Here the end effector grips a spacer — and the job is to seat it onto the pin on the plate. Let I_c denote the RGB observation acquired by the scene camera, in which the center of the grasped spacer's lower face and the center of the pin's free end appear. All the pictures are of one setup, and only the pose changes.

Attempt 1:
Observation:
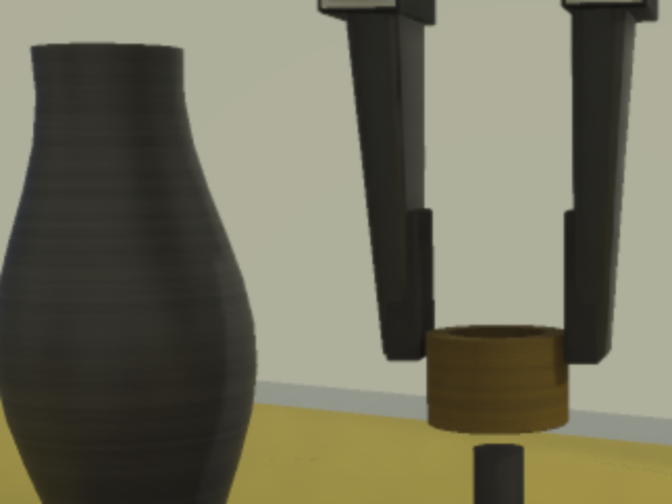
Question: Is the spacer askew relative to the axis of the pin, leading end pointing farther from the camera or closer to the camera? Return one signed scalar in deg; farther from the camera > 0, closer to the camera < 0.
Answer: 0
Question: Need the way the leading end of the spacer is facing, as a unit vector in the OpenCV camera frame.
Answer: [0.01, 0.97, 0.22]

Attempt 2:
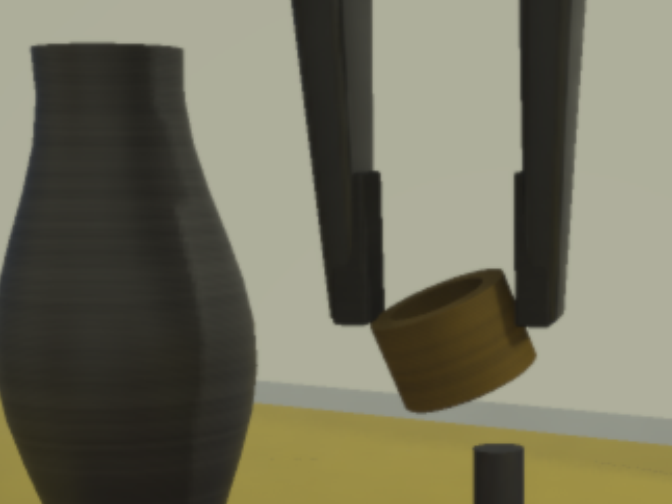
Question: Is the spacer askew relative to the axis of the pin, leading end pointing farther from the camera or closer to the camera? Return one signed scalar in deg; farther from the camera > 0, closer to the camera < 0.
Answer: 8
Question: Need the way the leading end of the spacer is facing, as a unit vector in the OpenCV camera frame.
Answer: [0.36, 0.87, 0.34]

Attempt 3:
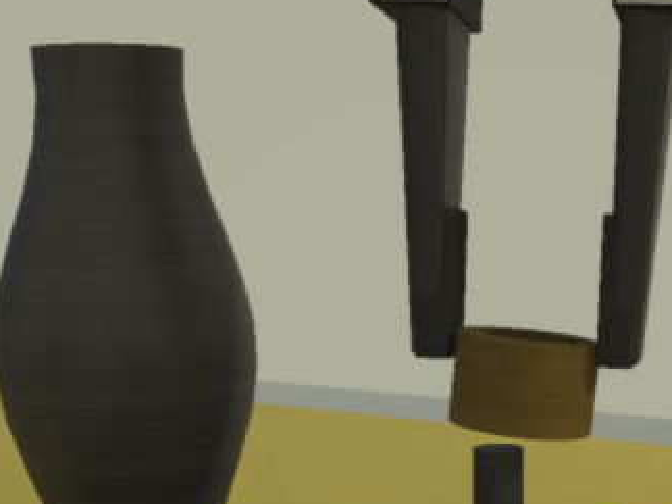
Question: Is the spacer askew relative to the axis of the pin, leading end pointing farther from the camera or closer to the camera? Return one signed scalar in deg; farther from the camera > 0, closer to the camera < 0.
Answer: -1
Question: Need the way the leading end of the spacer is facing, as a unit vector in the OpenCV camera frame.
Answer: [-0.11, 0.97, 0.21]

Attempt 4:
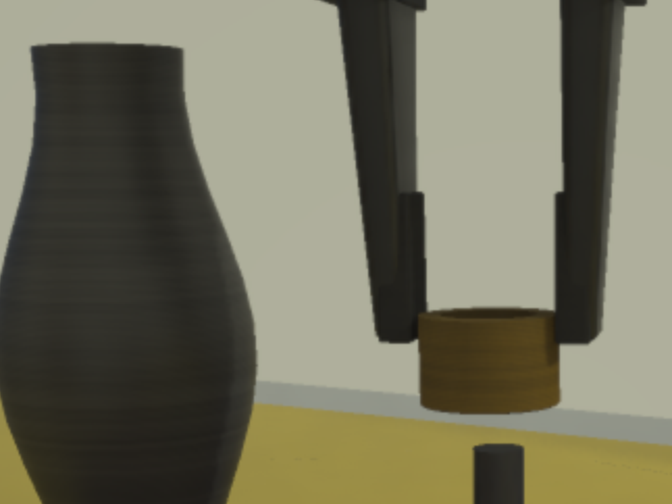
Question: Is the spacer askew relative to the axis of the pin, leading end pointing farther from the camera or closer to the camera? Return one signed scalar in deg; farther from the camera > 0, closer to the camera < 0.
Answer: 0
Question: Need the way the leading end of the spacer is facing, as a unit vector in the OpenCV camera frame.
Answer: [0.01, 0.97, 0.22]

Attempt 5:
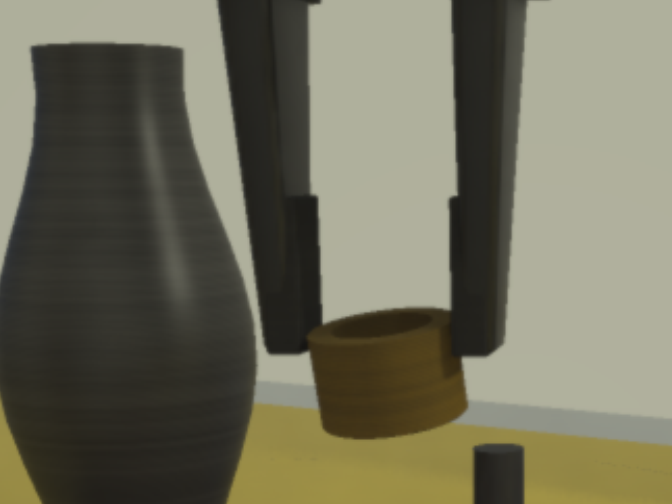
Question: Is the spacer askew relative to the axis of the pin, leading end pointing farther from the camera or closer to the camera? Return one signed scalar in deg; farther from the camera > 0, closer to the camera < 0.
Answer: 6
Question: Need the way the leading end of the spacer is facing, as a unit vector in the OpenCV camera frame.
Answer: [0.12, 0.94, 0.33]

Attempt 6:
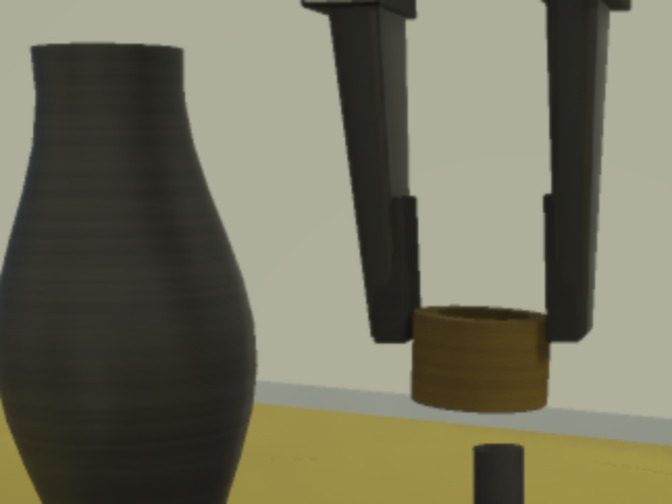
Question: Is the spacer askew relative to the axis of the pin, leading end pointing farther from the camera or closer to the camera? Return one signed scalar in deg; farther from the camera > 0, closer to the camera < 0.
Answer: 1
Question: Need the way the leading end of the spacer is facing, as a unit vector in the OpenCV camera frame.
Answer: [-0.06, 0.97, 0.24]

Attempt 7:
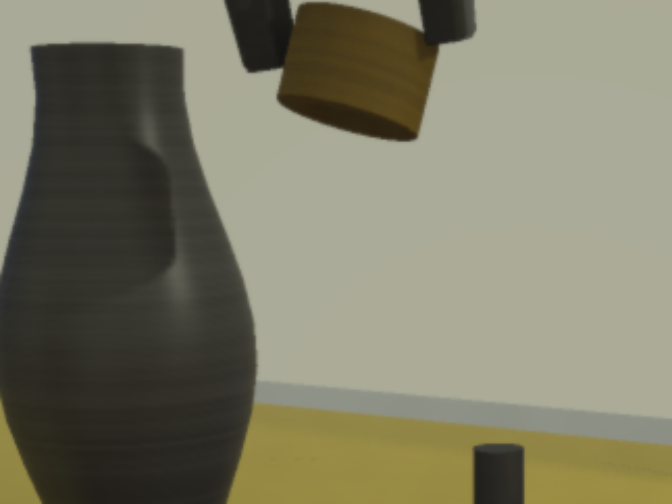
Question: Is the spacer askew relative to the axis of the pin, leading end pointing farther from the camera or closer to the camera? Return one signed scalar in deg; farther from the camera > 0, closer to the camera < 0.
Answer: -9
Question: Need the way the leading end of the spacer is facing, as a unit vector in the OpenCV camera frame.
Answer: [-0.24, 0.97, 0.04]

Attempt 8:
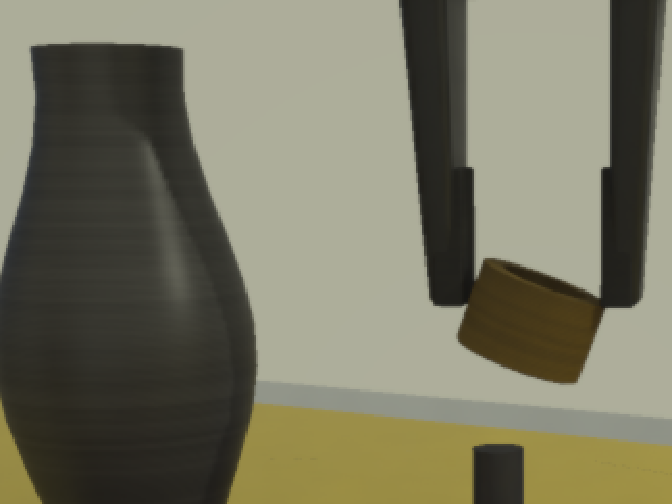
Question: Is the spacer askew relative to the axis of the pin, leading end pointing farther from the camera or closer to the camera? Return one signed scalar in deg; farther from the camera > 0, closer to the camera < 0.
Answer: 3
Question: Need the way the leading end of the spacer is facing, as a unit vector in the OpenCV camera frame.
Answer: [-0.34, 0.90, 0.26]
